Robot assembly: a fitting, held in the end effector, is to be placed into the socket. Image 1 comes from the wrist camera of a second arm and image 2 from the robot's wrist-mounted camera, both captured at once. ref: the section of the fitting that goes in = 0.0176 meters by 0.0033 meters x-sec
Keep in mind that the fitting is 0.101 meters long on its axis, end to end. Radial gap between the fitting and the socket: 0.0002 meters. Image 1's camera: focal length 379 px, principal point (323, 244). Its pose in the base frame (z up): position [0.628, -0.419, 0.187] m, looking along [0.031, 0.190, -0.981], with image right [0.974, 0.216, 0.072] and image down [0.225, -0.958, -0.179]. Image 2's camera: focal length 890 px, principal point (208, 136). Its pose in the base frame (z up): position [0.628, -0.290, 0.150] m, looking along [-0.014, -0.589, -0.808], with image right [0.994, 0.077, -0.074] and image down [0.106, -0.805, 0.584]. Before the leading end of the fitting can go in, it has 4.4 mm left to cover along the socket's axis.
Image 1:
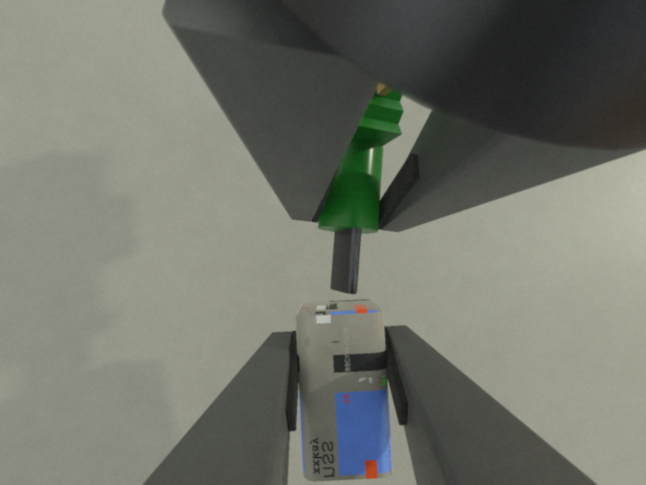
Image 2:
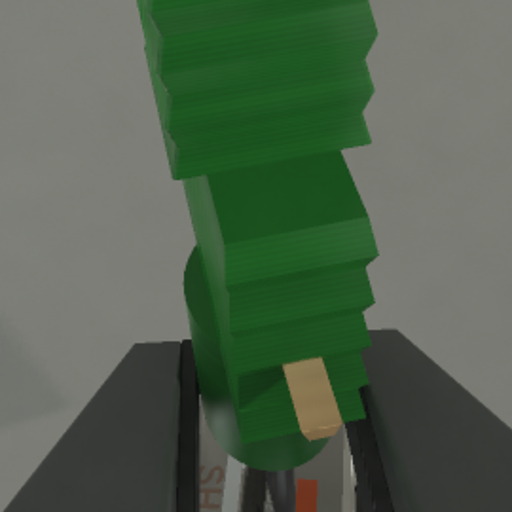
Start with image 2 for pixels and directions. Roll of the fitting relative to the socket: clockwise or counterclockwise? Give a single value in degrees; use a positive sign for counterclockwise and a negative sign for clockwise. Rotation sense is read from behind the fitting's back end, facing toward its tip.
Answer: +18
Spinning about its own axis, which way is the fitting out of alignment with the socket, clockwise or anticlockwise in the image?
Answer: It's out anticlockwise.
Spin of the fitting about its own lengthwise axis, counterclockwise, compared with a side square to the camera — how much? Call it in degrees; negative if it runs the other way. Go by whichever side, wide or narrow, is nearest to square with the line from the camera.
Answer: +10
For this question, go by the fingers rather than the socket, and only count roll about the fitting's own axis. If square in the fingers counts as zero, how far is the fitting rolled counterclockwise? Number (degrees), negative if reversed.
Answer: +9
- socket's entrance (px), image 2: (255, 471)
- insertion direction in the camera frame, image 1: [0.05, 1.00, -0.05]
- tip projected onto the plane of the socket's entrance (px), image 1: (343, 305)
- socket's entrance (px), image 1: (331, 306)
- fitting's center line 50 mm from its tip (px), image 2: (259, 253)
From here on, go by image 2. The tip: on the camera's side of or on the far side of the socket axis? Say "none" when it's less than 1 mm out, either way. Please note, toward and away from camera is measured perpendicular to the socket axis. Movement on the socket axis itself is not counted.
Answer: camera's side
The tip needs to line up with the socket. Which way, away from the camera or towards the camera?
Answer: away
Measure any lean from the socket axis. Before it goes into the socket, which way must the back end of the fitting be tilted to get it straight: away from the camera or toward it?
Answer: The back end must be tilted 3° away from the camera.
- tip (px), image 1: (342, 291)
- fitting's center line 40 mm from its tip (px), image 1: (352, 164)
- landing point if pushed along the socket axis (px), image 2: (277, 478)
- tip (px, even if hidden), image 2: (273, 464)
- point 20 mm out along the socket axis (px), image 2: (230, 404)
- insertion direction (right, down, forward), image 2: [0.21, 0.73, 0.66]
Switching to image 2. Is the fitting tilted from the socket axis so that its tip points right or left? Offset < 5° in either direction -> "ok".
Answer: left
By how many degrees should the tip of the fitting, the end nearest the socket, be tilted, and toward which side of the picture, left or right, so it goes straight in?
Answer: 7° to the right
